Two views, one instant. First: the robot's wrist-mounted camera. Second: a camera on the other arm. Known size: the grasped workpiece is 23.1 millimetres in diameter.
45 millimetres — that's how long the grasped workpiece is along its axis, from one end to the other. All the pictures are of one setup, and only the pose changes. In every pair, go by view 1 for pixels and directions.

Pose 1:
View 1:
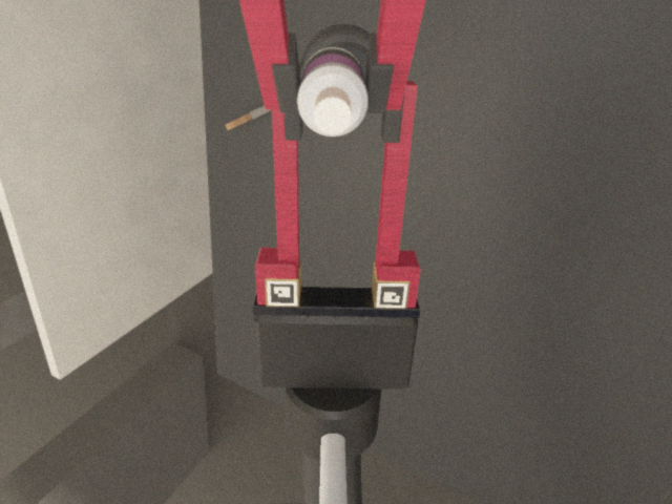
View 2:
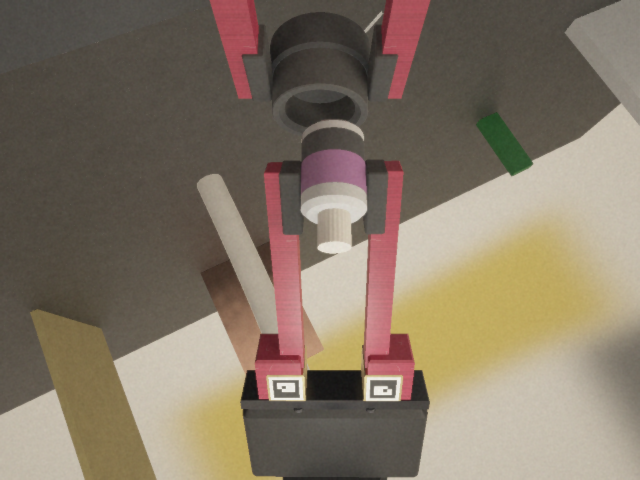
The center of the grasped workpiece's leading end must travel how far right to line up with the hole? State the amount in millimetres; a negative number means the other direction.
5
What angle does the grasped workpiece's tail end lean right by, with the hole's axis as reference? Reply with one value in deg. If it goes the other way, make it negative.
0
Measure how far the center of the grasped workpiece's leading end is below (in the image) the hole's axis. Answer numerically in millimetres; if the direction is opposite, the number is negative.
-3
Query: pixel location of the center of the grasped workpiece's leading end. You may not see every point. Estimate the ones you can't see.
x=333, y=78
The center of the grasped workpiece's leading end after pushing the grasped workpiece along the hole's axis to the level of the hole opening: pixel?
x=333, y=75

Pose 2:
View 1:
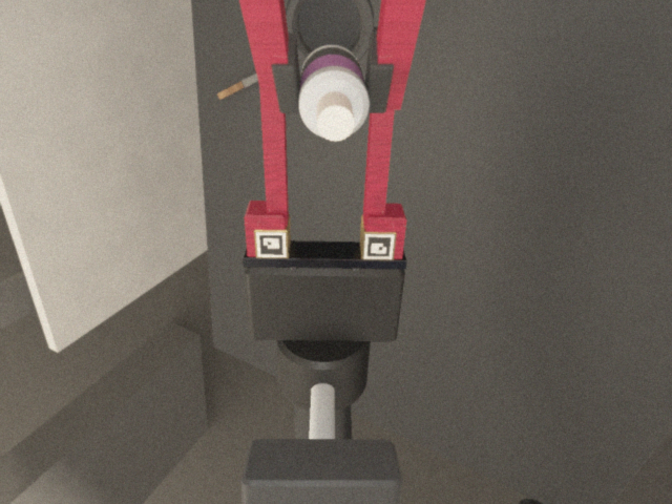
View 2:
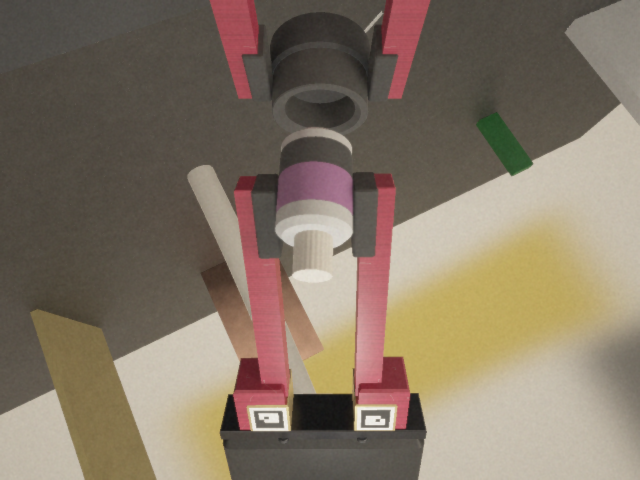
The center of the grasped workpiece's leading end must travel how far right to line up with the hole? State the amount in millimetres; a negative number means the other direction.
-1
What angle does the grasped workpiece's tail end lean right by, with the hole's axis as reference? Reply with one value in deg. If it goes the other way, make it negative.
1
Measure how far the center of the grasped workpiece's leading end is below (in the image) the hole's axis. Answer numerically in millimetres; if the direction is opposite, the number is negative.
14
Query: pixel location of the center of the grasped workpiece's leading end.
x=331, y=75
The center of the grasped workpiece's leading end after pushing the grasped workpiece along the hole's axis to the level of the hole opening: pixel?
x=331, y=65

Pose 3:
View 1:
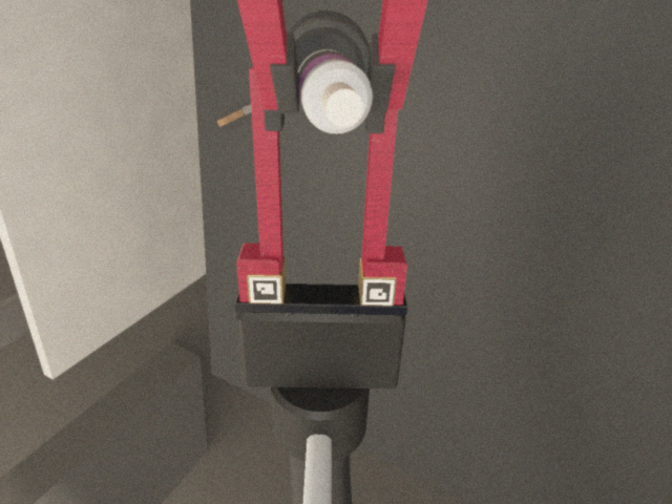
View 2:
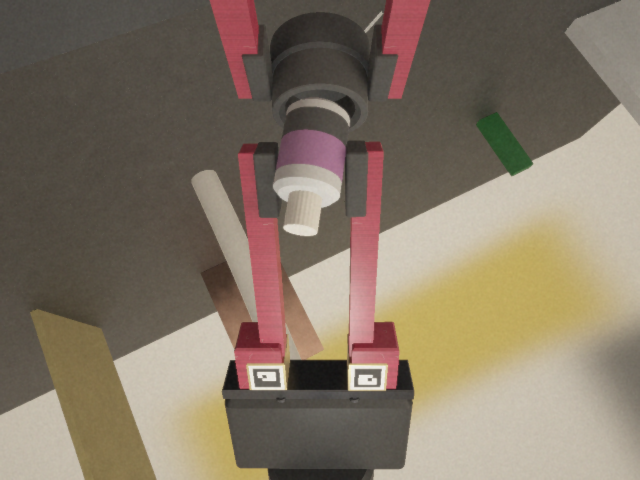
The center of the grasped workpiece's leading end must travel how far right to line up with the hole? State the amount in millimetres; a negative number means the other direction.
0
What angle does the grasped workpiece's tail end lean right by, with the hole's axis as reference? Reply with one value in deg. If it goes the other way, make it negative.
8
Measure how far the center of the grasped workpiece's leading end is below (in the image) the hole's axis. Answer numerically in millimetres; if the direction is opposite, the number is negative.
4
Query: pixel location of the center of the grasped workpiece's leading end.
x=326, y=81
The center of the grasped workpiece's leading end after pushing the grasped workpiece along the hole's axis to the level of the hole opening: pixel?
x=326, y=80

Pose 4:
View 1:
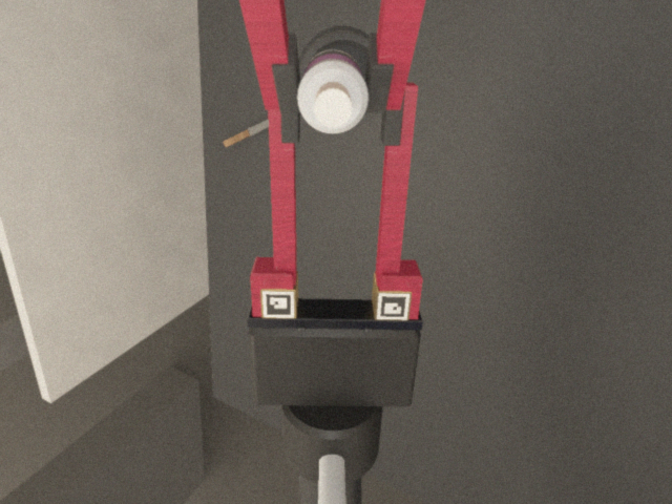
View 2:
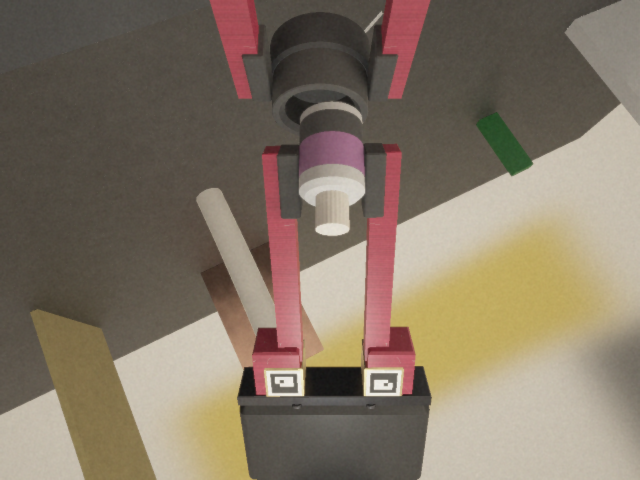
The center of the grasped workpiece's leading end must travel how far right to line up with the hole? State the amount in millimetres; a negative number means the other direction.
4
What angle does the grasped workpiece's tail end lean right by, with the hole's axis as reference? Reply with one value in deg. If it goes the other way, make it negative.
0
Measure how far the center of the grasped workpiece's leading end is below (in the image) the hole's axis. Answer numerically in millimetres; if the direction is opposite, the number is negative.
-1
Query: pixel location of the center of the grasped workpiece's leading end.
x=332, y=81
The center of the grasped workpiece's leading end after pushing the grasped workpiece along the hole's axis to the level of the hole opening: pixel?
x=332, y=81

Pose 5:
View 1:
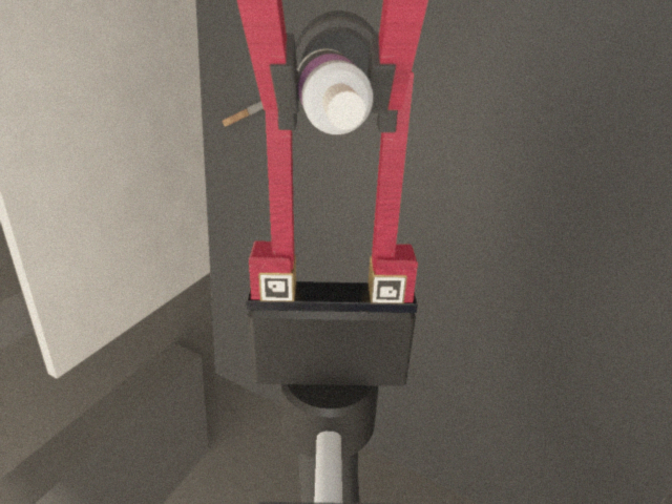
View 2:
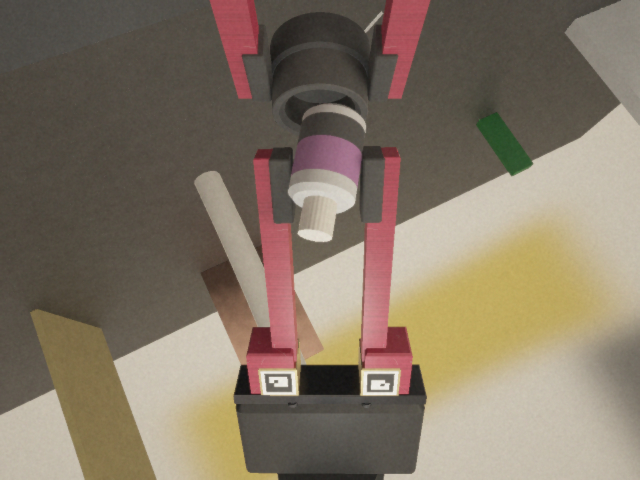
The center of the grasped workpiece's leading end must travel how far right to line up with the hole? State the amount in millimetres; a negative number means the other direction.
6
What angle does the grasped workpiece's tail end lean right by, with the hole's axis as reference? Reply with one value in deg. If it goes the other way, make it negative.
9
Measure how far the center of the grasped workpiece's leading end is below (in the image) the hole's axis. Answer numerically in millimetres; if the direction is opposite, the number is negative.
3
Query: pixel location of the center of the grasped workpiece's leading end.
x=325, y=80
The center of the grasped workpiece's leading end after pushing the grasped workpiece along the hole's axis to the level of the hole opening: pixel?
x=325, y=78

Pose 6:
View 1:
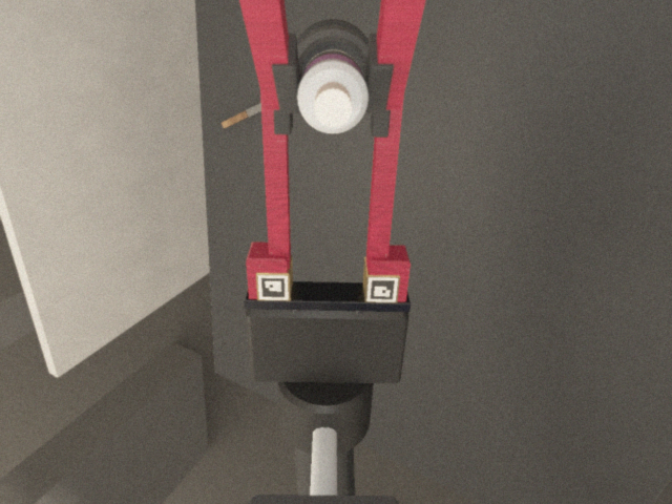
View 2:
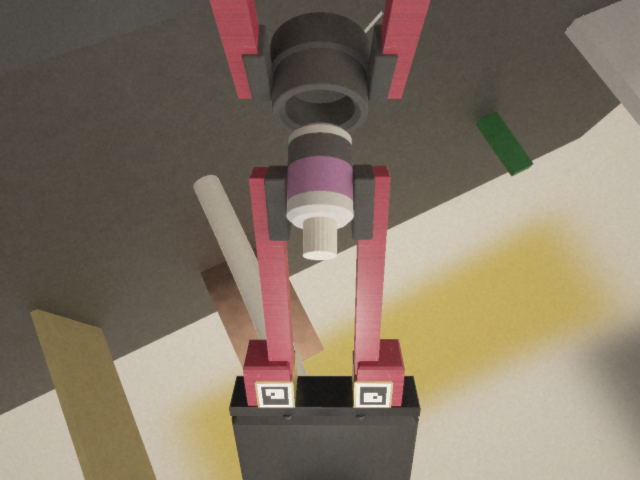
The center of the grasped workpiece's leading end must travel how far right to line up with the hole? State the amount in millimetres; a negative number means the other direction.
0
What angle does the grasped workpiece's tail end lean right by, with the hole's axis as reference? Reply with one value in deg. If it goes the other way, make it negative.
0
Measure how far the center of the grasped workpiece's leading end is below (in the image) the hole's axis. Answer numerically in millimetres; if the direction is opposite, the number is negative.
0
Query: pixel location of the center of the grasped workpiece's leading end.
x=332, y=81
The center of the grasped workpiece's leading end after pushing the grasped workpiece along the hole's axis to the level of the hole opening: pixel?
x=332, y=77
